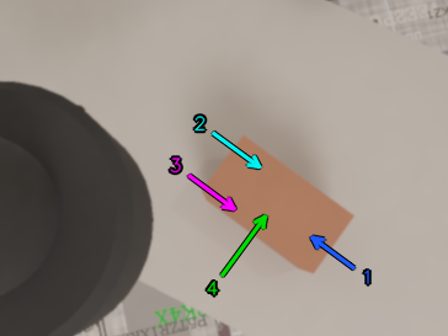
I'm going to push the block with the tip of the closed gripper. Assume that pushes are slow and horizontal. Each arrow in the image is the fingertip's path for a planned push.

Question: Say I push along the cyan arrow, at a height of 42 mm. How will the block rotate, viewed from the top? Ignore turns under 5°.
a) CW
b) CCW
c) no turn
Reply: a
